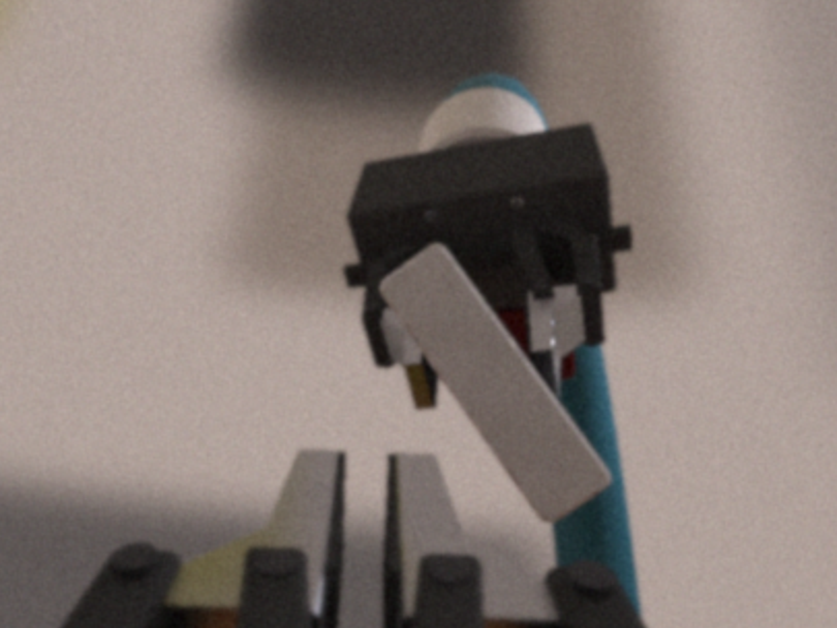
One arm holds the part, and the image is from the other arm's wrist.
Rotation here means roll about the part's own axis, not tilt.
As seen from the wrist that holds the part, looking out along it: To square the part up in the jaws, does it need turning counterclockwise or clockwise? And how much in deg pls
counterclockwise, 29°
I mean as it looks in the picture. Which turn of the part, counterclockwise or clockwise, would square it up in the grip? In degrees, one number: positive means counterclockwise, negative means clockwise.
-29
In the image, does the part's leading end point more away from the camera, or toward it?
toward
